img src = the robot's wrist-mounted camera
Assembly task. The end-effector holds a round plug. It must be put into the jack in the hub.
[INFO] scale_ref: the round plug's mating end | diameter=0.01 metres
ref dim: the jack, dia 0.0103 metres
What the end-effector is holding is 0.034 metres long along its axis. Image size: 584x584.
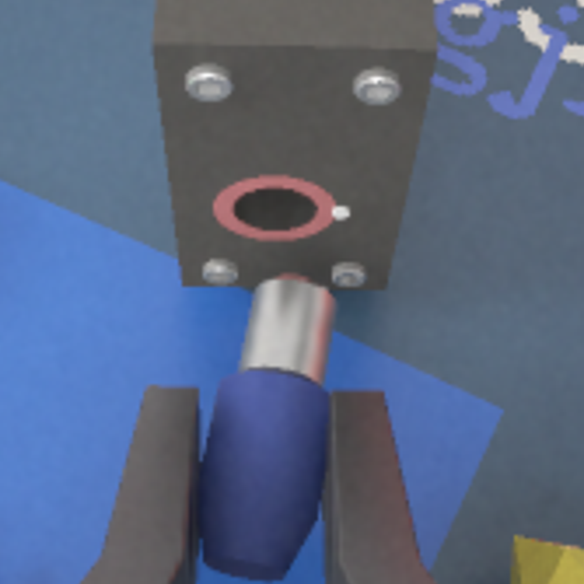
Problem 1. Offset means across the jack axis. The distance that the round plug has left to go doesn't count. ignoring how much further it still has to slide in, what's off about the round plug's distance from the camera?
it's too far
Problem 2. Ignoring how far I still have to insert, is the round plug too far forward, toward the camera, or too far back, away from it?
It's too far back.
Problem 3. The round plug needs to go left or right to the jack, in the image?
Left
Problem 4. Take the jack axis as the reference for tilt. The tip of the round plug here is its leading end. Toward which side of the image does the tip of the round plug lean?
Right
